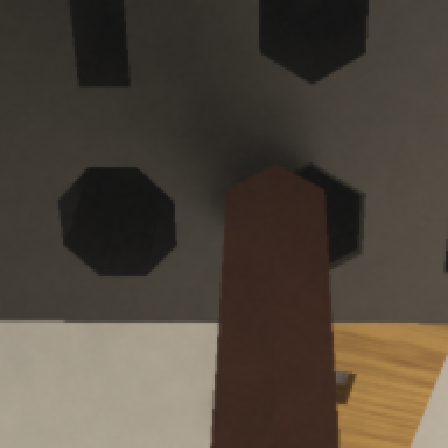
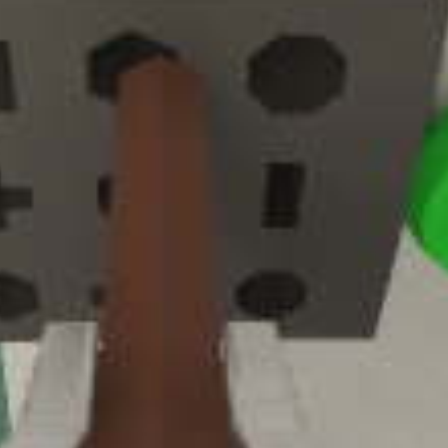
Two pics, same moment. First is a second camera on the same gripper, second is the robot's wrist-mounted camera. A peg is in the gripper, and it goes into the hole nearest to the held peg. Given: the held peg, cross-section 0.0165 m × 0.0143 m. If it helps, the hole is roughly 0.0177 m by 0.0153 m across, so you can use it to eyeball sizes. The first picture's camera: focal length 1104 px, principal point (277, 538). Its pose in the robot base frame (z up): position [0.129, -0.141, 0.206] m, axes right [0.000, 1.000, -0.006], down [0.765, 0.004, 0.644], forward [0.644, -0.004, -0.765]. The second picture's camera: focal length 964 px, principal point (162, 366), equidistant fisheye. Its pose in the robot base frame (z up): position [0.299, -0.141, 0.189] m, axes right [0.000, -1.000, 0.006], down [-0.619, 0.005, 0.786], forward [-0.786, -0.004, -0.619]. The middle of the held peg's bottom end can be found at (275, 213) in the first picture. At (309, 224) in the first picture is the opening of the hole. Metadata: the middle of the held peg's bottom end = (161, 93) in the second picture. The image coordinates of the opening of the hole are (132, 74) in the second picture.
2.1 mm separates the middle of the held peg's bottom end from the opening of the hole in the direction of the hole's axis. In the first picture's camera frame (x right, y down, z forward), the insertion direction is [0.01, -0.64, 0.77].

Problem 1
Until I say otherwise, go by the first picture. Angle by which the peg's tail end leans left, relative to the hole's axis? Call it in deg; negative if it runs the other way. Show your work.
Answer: Tip at (275, 213)
30 mm back along its center line: (275, 330)
If it were straight, that would be at (274, 309)
The difference has a component of 1.0 px right
At about 7.7 px/mm, that's 1.0 / 7.7 = 0.1 mm
Its tail end leans asin(0.1 / 30) = 0° that way
Answer: 0
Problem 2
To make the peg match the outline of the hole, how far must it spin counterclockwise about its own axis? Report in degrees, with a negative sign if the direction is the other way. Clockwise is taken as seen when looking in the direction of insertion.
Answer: 0
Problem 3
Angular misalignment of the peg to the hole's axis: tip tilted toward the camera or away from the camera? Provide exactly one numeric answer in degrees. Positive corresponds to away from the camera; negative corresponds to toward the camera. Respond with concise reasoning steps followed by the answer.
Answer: Tip at (275, 213)
30 mm back along its center line: (275, 330)
If it were straight, that would be at (274, 309)
The difference has a component of 21.0 px away from the camera
At about 6.85 px/mm, that's 21.0 / 6.85 = 3.1 mm
Its tail end leans asin(3.1 / 30) = 6° that way, so its tip points toward the camera
Answer: -6
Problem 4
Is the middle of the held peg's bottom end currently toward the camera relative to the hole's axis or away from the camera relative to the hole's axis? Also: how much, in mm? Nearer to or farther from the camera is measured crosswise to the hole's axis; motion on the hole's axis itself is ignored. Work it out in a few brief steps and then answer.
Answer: The first picture: tip at (275, 213), hole at (309, 224)
The second picture: tip at (161, 93), hole at (132, 74)
Let g be the gap along the axis, d the offset away from the first picture's camera, and s the offset to the right in the first picture
s ≈ -5.1 mm
In the first picture it looks -1.8 mm out along the axis: 0.41 g + 0.91 d + 0.03 s = -1.8
In the second picture it looks 3.2 mm out along the axis: 0.57 g - 0.82 d + 0.05 s = 3.2
Solving: g = 2.1 mm, d = -2.8 mm
Answer: Toward, 2.8 mm
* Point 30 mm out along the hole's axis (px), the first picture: (313, 320)
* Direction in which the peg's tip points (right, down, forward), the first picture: [0.00, -0.72, 0.70]
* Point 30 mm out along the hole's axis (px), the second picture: (128, 184)
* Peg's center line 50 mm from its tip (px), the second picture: (160, 275)
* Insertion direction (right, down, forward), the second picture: [-0.01, -0.79, 0.62]
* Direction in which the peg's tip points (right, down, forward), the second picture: [0.00, -0.72, 0.70]
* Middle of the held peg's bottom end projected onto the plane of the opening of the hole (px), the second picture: (161, 86)
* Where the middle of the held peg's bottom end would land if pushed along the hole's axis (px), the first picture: (275, 207)
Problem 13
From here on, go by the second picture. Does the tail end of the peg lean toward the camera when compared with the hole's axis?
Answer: Yes
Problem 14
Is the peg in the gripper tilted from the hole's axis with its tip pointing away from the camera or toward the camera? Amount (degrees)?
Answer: Away, 6 deg
